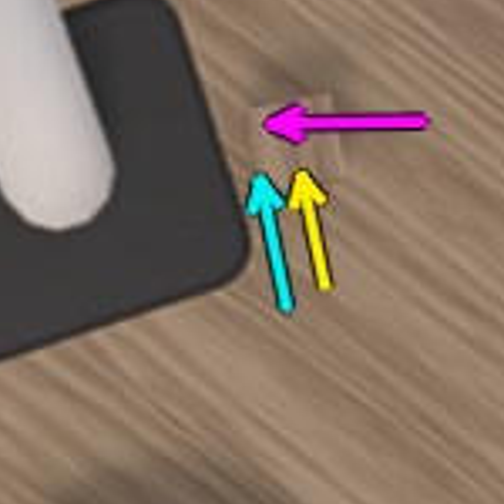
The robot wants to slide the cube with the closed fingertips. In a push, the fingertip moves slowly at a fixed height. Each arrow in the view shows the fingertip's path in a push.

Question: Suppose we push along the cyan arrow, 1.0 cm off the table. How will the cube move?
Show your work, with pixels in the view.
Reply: The push goes from [286, 306] to [260, 180].
In the view, it goes mostly up.
The center of mass is at [294, 147].
The push's line passes left of the center of mass.
Pushing up, left of the center of mass, turns it clockwise.
Answer: It slides, and turns clockwise by about 30° (seen from above).
